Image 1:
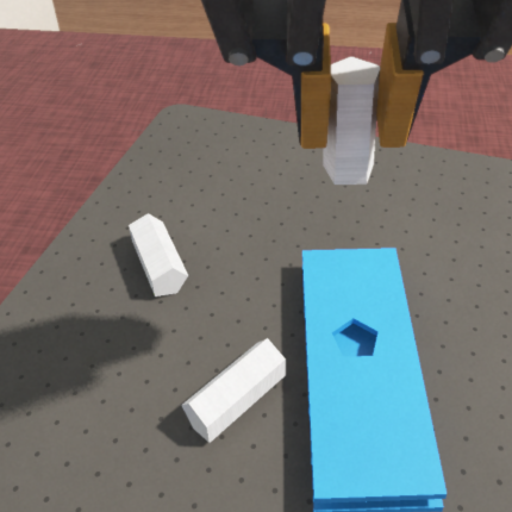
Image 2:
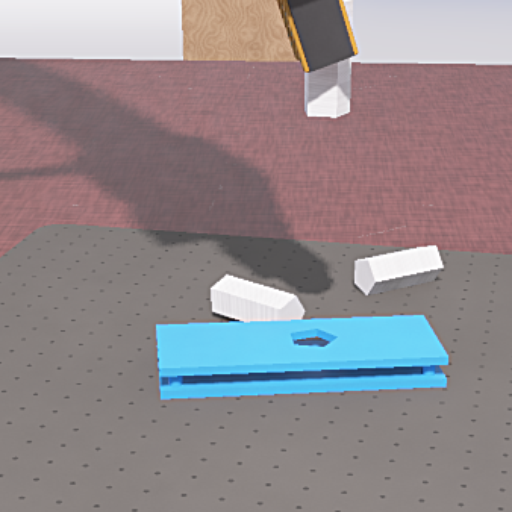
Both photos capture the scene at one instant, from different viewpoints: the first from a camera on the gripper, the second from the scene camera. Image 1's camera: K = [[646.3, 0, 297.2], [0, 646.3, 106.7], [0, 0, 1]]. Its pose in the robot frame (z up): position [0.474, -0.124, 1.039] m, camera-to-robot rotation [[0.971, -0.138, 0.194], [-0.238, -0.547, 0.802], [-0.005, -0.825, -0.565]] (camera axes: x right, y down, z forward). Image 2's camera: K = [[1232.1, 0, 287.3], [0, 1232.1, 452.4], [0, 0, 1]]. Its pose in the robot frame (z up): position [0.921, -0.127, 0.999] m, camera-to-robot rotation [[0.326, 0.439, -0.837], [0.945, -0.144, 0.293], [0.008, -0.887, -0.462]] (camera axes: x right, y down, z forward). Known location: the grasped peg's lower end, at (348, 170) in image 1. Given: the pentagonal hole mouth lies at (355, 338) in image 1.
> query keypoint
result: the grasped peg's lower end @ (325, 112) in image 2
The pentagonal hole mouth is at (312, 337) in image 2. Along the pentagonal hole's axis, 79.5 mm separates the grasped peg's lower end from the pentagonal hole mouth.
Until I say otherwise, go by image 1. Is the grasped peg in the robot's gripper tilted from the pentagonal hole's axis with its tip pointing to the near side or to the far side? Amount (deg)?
0 deg
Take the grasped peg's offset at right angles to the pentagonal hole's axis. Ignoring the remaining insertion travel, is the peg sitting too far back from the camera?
Yes.
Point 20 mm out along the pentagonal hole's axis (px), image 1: (358, 304)
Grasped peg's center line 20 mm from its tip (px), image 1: (351, 117)
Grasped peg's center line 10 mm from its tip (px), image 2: (326, 81)
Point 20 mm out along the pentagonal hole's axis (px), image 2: (313, 285)
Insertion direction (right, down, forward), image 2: [-0.01, 0.89, 0.46]
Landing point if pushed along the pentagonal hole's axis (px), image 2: (320, 331)
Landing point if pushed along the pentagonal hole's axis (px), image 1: (340, 330)
